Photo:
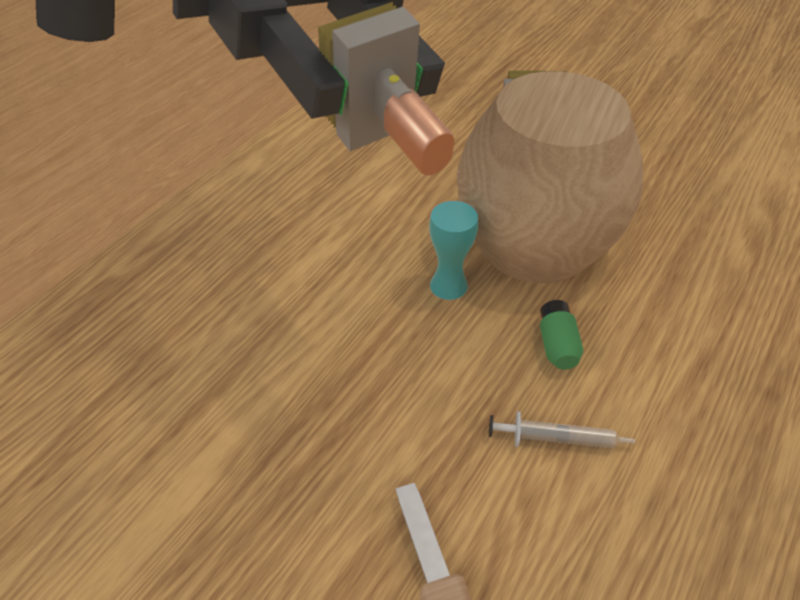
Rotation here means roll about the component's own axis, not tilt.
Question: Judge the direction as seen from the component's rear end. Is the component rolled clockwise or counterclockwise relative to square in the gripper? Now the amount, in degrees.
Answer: 11.4° clockwise

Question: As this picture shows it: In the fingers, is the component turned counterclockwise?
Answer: yes

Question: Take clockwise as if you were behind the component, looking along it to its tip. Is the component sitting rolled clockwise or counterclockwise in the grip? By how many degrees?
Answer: 11.4° clockwise

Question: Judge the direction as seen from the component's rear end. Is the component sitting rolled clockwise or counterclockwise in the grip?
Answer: clockwise
